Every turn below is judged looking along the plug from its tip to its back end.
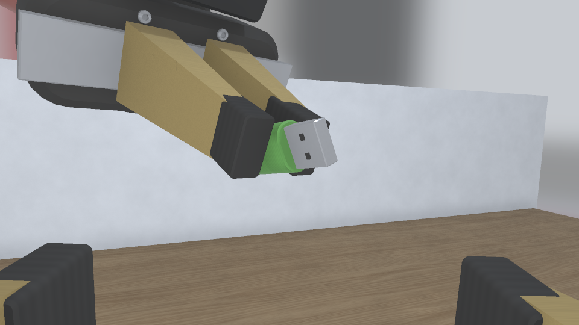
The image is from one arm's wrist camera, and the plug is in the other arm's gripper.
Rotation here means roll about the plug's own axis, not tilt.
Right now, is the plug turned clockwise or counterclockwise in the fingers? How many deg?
19.7 degrees counterclockwise
